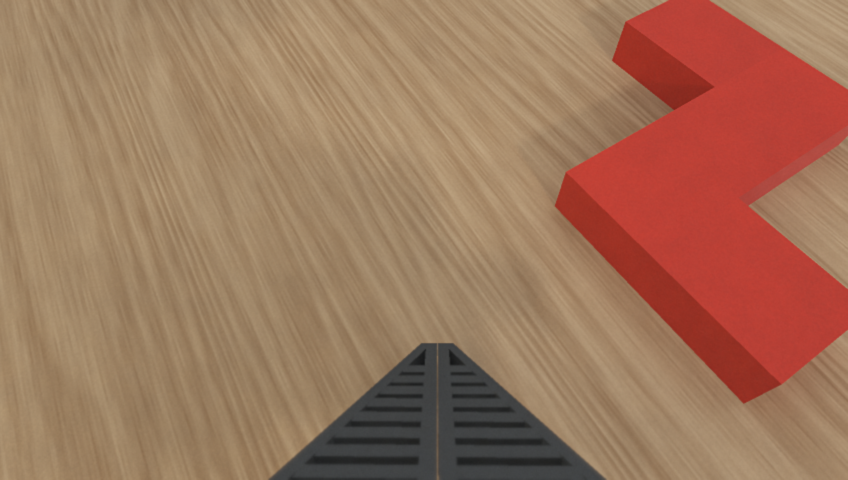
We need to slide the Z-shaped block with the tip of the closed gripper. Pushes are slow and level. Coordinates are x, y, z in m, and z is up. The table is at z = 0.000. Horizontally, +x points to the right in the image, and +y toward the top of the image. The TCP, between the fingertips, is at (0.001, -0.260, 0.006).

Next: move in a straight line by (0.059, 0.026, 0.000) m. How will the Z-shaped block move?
It slides, and turns counterclockwise by about 5° (seen from above).

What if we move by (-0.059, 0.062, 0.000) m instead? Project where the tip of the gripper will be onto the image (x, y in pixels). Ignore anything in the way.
(228, 145)

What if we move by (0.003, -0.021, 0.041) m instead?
(458, 402)
